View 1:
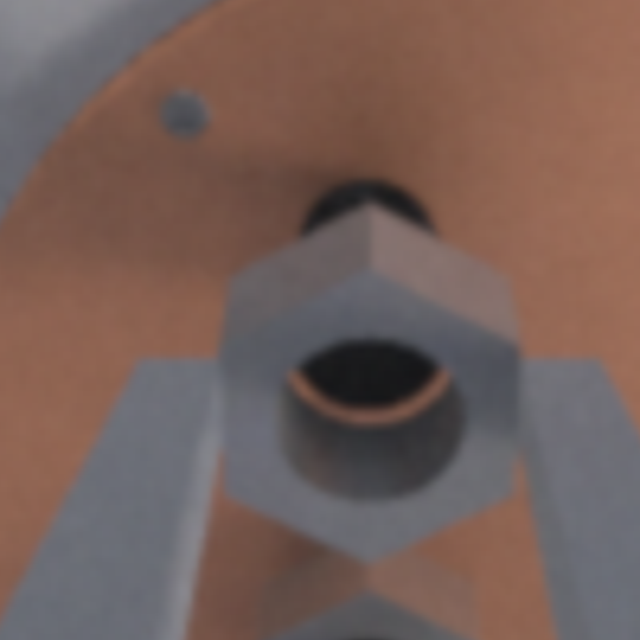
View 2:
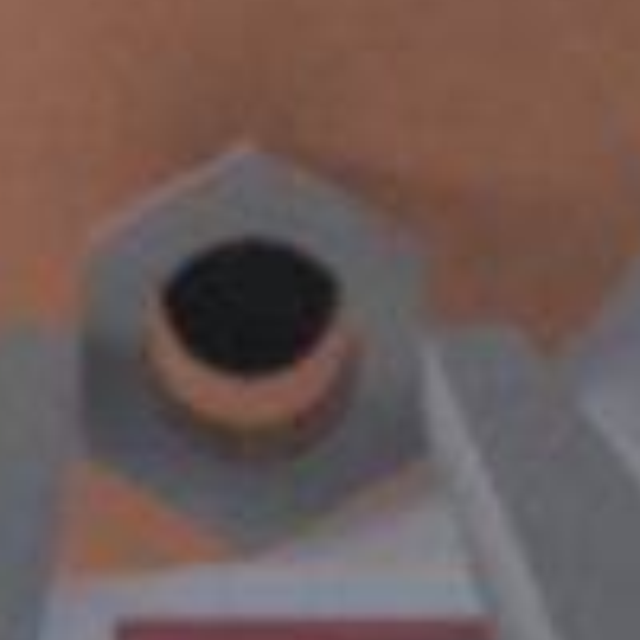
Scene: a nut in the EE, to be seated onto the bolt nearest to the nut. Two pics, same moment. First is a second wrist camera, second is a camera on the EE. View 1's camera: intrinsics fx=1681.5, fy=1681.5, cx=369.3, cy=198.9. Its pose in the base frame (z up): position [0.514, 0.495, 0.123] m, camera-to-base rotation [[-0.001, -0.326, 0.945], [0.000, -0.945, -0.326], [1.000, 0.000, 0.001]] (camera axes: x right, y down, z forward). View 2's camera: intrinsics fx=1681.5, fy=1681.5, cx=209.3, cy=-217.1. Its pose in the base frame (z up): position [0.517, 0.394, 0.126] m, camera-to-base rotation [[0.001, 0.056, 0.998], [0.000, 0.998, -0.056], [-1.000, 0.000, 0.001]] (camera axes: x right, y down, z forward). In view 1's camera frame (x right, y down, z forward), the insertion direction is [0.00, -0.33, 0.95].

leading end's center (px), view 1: (369, 346)
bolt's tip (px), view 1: (368, 343)
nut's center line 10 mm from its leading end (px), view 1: (369, 400)
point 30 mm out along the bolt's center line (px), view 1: (368, 497)
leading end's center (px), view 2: (248, 319)
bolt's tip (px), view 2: (249, 289)
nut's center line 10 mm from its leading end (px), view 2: (251, 342)
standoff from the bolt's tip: 3.9 mm
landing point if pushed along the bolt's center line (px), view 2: (247, 307)
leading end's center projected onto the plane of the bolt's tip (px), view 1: (369, 329)
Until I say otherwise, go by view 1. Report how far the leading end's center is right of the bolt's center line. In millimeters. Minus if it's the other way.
0.1
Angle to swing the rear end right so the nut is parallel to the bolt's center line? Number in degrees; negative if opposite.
-0.1
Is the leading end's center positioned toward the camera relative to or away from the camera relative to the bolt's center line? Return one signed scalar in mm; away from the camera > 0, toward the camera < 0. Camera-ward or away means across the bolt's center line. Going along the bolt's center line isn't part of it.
-1.5
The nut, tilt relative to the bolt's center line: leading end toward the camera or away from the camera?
toward
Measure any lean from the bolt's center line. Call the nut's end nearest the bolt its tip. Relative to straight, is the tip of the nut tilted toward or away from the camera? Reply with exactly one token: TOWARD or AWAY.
TOWARD
